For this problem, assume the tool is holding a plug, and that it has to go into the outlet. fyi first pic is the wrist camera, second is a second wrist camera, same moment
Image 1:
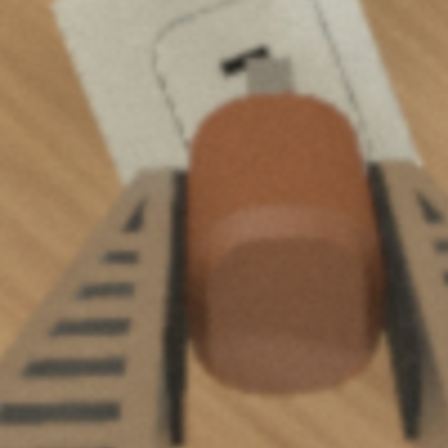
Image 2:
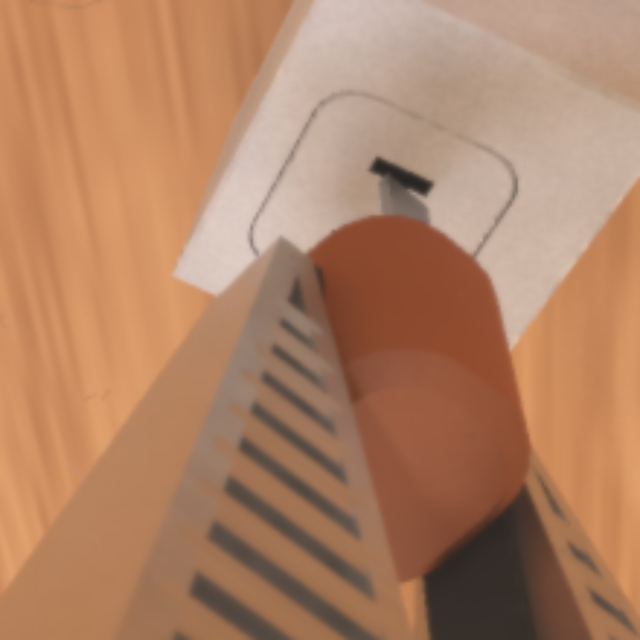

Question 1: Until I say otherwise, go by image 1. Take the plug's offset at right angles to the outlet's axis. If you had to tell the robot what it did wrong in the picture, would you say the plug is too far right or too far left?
I'd say it's too far right.
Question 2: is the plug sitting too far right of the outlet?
yes
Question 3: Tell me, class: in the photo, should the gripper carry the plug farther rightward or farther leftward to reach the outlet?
It should carry it farther leftward.
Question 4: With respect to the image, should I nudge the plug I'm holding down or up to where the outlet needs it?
down
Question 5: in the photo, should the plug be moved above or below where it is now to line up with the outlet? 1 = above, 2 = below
2
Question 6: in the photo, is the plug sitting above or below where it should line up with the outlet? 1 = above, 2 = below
1
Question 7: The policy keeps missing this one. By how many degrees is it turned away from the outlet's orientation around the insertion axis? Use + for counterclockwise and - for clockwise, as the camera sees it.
-19°
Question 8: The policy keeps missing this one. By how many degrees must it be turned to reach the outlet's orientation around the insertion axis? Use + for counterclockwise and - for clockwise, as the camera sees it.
19°
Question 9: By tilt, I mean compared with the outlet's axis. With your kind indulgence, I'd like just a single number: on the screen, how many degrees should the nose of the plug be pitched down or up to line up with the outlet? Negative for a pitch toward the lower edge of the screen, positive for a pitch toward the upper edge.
-17°
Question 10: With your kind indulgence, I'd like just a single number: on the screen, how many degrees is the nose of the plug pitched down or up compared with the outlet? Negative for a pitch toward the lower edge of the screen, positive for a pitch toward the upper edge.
+17°
